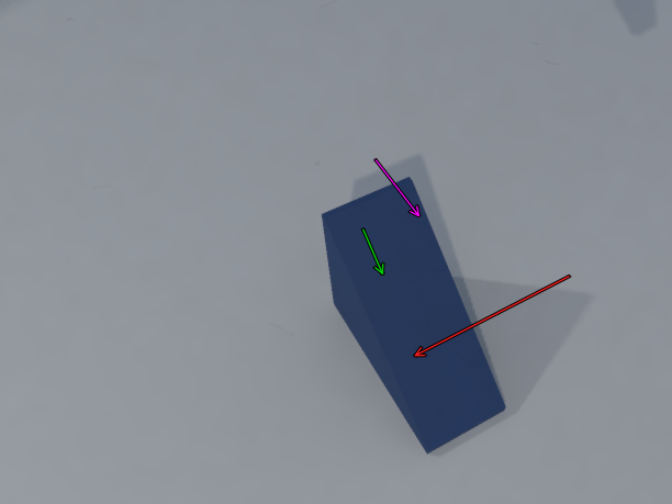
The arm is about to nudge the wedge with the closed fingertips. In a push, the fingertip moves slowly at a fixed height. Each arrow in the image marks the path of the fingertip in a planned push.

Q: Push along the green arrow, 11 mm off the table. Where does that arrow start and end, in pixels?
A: From [363, 229] to [382, 273]

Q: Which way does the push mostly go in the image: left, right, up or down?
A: down

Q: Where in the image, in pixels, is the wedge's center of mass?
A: [402, 308]

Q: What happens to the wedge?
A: It slides along with almost no turn.
